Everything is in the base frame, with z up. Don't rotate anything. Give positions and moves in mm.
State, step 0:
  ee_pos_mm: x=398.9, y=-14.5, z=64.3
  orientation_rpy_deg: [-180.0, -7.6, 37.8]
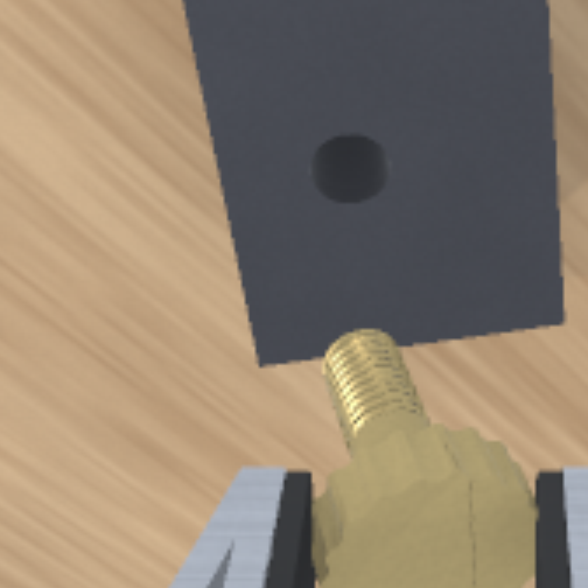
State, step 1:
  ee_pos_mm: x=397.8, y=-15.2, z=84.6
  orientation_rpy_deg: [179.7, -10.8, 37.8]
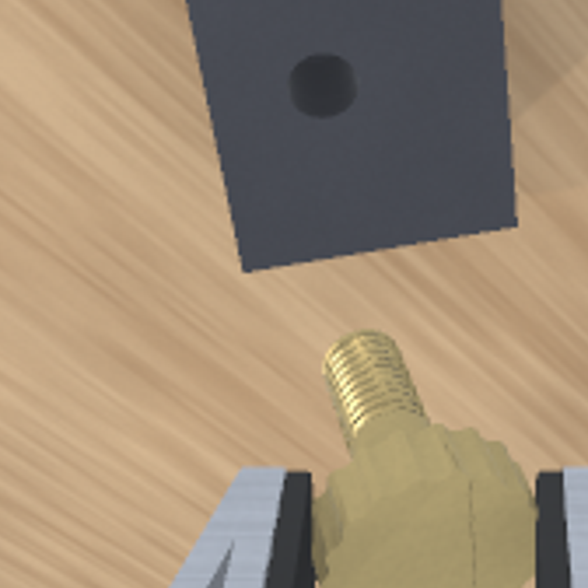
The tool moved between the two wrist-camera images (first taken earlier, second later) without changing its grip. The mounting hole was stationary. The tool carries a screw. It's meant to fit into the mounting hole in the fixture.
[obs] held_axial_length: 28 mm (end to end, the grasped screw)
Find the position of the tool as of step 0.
x=398.9, y=-14.5, z=64.3
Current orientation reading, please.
[179.7, -10.8, 37.8]
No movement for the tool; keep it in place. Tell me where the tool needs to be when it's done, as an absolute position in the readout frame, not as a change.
x=397.8, y=-15.2, z=84.6
